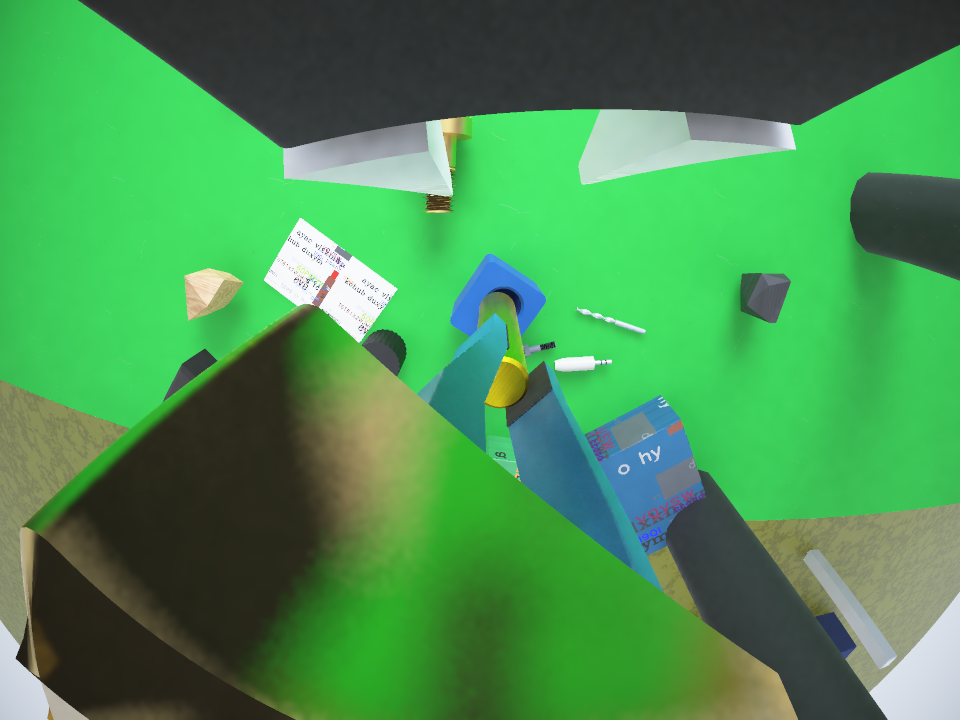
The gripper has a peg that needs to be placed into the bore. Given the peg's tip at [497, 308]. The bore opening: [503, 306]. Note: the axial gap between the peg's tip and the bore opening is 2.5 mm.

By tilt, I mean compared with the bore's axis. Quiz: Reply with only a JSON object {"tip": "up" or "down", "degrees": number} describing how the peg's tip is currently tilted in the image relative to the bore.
{"tip": "up", "degrees": 2}
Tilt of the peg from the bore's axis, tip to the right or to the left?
right
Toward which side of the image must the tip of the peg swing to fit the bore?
Left
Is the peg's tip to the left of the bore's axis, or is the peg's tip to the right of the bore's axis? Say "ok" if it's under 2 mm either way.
left
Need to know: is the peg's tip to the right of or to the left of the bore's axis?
left
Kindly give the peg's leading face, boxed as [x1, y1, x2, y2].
[481, 293, 512, 323]
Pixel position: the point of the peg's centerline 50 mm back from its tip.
[498, 336]
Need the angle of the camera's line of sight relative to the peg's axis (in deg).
15°
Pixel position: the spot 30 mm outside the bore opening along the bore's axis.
[506, 319]
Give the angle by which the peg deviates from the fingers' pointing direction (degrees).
0°
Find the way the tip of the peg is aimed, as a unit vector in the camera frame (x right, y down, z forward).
[0.02, -0.36, 0.93]
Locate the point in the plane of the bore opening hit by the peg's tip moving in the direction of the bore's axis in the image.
[497, 307]
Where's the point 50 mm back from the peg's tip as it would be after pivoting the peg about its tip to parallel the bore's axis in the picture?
[501, 333]
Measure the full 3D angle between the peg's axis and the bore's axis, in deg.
2°
